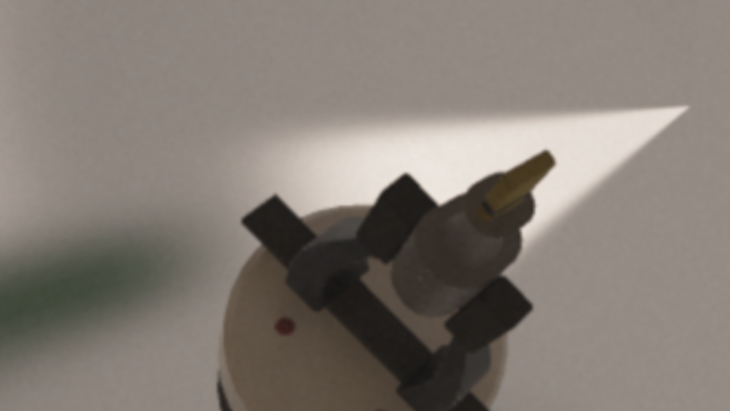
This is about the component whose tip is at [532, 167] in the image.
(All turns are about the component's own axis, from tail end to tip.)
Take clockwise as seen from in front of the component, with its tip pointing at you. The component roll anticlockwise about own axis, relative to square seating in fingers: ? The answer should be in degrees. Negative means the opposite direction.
-10
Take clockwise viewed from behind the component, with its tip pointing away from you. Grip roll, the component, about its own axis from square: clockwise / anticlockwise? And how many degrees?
10° anticlockwise
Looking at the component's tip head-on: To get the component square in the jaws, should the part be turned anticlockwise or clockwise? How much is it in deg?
10° anticlockwise
